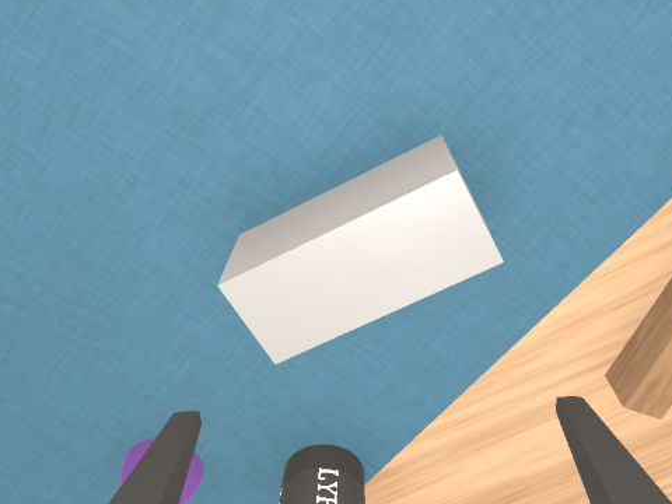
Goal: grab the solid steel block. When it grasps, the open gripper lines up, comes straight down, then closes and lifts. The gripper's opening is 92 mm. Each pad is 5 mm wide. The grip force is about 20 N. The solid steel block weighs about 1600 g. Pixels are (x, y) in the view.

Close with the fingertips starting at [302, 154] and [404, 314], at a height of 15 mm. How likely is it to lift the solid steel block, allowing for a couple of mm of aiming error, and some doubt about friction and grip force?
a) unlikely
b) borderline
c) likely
b
